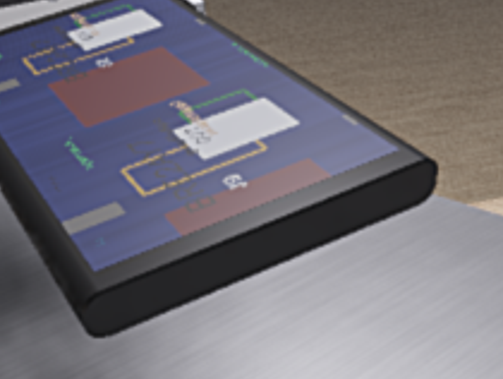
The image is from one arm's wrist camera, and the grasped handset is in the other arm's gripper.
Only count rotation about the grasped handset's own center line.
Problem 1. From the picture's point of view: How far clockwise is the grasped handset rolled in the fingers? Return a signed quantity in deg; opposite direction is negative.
-5
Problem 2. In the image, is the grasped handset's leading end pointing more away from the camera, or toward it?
Toward
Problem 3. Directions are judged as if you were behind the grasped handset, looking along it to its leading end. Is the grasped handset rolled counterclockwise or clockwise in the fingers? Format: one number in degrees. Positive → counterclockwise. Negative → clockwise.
-5
